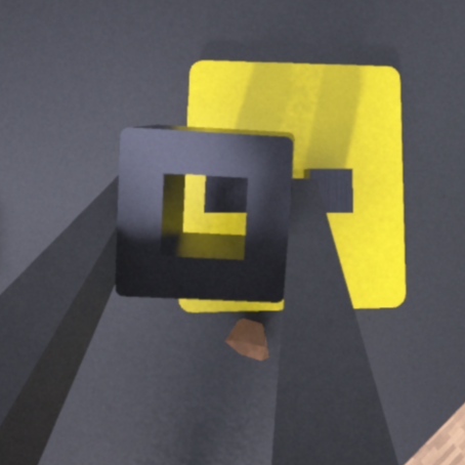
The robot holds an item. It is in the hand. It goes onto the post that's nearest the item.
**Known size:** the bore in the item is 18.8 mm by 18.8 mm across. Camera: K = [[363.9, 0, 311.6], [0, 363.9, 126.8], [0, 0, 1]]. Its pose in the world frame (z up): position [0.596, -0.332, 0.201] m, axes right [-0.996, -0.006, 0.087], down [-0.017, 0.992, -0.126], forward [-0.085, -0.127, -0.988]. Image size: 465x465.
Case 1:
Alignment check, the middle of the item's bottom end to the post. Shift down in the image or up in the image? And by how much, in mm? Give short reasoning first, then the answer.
Leading end at [219, 199], post at [227, 190]
Gap along the axis ≈ 48.8 mm
Pushed straight on, it lands at [239, 190]
Its miss has a component of 0.8 px down in the image
Scale that way ≈ 2.53 px/mm
Offset = 0.8 / 2.53 = 0.3 mm
So: Up, 0.3 mm

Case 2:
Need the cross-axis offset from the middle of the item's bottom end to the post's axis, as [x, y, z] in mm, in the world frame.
[4.8, -0.3, 0.0]

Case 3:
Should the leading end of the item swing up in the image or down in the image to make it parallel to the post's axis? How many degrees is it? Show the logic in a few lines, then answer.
Leading end at [219, 199]
10 mm back along its center line: [210, 209]
If it were straight, that would be at [213, 202]
The difference has a component of 7.4 px down in the image
At about 4.21 px/mm, that's 7.4 / 4.21 = 1.8 mm
Its back end leans asin(1.8 / 10) = 10° that way, so its leading end points up in the image
So: Down, 10°

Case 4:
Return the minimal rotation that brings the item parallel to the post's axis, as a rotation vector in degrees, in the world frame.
[10, -3, 0]

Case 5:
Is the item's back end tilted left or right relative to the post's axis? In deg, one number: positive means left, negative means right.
3

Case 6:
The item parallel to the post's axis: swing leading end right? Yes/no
No

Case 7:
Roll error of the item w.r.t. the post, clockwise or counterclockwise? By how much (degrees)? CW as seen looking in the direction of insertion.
Clockwise, 2°

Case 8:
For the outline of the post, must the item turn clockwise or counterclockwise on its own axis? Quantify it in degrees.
Counterclockwise, 2°

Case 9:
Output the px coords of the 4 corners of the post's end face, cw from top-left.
[205, 167], [250, 167], [249, 213], [203, 213]

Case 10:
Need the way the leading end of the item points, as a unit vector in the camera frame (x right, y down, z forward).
[-0.03, -0.05, 1.00]
